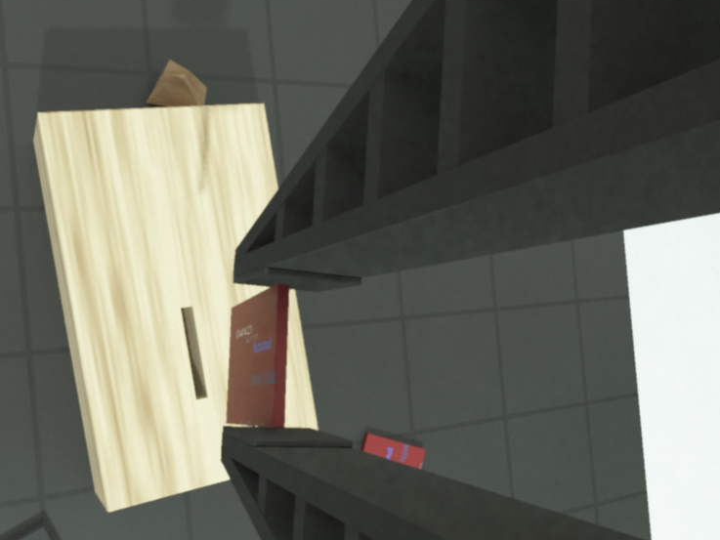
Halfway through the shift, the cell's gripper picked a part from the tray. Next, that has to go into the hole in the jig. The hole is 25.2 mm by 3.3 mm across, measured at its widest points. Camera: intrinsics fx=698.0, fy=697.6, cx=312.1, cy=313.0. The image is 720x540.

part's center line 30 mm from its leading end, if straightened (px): (286, 370)

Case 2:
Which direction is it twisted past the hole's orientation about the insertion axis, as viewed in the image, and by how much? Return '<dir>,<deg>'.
clockwise,14

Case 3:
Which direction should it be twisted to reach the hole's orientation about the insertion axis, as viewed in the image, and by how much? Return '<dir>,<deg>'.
counterclockwise,14

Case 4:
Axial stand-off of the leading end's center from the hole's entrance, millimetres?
Unclear from nearly end-on: roughly 37 to 57 mm. A look from the side would settle it.
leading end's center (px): (233, 365)
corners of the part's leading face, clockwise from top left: (230, 308), (240, 308), (235, 423), (225, 423)
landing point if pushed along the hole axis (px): (181, 360)
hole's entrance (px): (194, 352)
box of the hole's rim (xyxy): [180, 305, 208, 400]

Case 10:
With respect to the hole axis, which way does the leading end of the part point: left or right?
right
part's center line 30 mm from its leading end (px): (277, 355)

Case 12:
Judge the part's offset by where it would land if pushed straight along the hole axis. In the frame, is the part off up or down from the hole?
down

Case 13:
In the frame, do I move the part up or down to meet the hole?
up

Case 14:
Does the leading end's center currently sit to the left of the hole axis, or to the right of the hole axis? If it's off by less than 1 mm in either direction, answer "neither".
left

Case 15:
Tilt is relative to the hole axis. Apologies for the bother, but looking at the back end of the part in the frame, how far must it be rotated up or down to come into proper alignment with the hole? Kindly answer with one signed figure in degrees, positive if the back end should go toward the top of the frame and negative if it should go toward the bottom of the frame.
-5°
